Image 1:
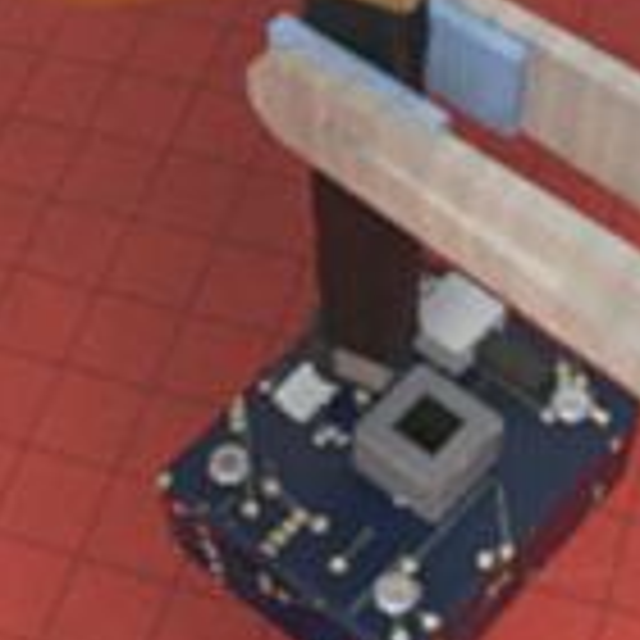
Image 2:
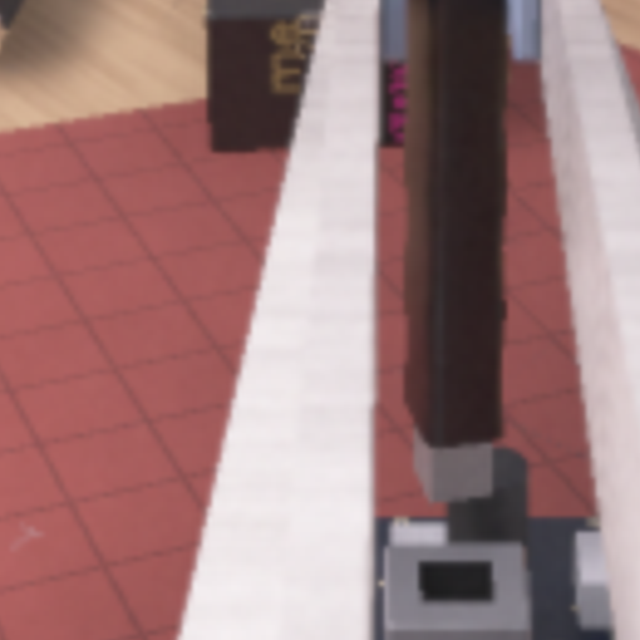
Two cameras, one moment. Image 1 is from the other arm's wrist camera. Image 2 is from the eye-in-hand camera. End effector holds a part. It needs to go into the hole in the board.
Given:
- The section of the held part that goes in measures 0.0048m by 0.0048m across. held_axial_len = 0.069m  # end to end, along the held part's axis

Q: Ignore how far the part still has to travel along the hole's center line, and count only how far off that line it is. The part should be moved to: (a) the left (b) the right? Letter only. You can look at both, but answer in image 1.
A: b
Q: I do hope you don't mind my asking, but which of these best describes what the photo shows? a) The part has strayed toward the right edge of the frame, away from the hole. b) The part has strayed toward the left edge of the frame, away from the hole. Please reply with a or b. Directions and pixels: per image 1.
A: b
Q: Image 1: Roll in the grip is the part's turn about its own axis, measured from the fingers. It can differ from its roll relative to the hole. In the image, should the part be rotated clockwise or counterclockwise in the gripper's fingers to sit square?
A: clockwise
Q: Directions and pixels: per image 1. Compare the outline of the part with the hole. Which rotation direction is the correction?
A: Clockwise
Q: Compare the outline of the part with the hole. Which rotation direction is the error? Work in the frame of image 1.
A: Counterclockwise
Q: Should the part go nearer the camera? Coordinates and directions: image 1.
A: Yes
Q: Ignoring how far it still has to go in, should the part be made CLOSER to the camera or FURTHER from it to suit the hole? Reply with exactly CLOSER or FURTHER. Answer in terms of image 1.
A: CLOSER
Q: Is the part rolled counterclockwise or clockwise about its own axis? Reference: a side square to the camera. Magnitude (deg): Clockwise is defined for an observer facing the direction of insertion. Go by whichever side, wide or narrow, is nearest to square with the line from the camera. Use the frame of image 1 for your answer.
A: Clockwise, 27.4°
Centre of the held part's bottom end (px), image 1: [370, 364]
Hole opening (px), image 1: [428, 424]
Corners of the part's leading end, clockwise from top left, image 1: [359, 336], [404, 355], [382, 392], [337, 374]
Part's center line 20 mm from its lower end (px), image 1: [369, 242]
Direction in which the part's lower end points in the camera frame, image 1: [0.00, 0.49, 0.87]
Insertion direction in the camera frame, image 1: [0.00, 0.49, 0.87]
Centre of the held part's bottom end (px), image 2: [452, 483]
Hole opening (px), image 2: [456, 581]
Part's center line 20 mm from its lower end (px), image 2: [454, 247]
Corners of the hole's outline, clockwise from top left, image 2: [419, 560], [492, 560], [495, 603], [419, 603]
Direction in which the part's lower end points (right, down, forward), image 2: [0.00, 0.94, 0.33]
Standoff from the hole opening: 3.8 mm
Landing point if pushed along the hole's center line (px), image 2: [451, 526]
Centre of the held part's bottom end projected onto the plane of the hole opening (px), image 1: [371, 385]
